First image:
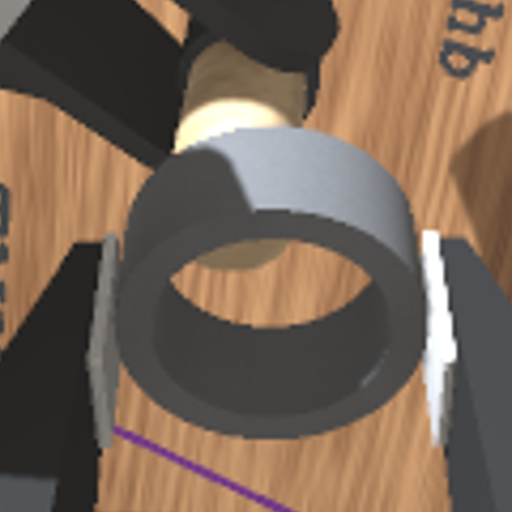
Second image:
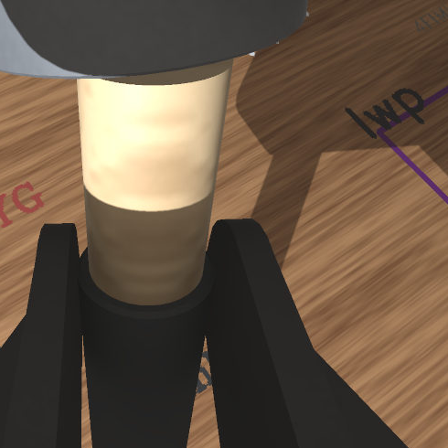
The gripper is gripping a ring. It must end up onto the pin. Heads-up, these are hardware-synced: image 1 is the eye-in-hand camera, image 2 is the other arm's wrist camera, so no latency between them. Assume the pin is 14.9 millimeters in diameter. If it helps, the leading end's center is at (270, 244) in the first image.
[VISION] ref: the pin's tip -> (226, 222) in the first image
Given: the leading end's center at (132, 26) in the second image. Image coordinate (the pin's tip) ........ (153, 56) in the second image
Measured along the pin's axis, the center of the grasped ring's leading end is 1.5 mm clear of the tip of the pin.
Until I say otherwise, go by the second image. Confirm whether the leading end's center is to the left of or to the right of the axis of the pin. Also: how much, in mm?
left, 2 mm
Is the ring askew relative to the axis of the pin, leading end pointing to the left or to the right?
right
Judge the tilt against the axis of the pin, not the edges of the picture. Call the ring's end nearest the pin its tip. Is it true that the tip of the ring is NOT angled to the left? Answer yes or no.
yes
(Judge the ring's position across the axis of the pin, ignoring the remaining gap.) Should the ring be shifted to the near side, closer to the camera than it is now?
Yes
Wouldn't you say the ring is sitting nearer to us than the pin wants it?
No
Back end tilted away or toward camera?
away
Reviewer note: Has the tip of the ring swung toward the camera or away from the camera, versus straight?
The tip has swung 2° toward the camera.
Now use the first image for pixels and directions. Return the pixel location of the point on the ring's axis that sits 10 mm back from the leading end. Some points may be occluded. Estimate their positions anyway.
(271, 304)
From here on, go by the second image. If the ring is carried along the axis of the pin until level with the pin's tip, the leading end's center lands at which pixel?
(131, 42)
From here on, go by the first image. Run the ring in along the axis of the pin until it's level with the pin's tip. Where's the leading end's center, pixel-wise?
(271, 235)
